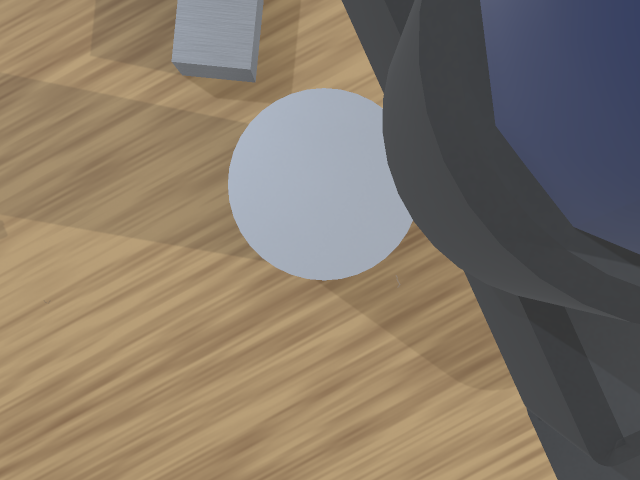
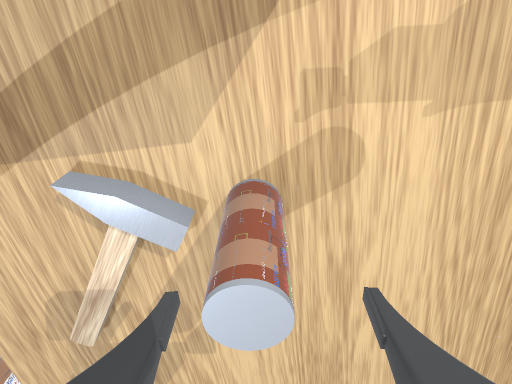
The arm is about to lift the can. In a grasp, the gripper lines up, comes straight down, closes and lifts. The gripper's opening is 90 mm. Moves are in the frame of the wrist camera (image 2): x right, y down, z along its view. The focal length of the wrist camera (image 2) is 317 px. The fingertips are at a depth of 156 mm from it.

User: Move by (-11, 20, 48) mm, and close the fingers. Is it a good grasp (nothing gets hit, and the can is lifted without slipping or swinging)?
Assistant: Yes.

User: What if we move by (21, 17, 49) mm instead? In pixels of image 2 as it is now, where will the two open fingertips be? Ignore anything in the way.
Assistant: (230, 298) and (370, 295)

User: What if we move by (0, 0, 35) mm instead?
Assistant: (193, 277) and (343, 273)

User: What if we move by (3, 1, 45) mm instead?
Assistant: (201, 275) and (343, 271)

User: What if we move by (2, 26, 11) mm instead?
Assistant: (188, 337) and (359, 335)

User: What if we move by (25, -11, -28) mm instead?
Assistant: (224, 291) and (449, 287)

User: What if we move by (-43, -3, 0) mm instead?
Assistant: (93, 289) and (275, 286)

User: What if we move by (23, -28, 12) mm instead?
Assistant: (227, 237) and (399, 232)

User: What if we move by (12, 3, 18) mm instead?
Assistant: (209, 291) and (374, 288)
